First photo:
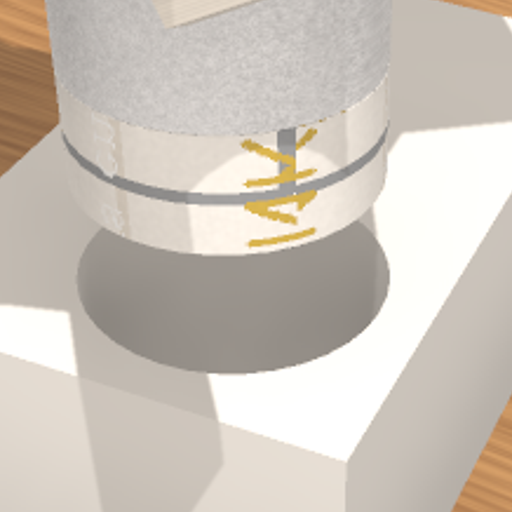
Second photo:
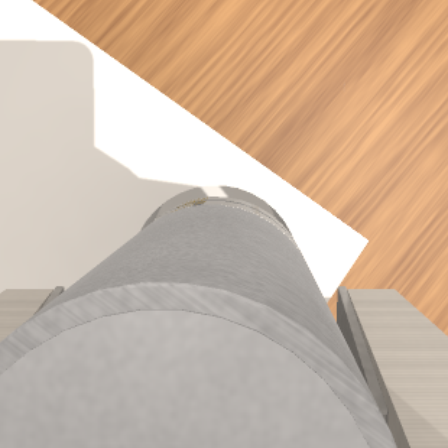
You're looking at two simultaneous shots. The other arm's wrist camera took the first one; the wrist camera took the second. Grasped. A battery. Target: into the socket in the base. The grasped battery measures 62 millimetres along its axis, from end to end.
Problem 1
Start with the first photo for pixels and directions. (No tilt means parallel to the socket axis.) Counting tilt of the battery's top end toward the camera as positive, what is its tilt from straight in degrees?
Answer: -3°

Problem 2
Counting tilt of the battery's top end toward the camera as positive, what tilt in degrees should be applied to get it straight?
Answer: 3°

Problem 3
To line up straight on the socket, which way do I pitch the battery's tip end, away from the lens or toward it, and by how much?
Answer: Away from the lens, 3°
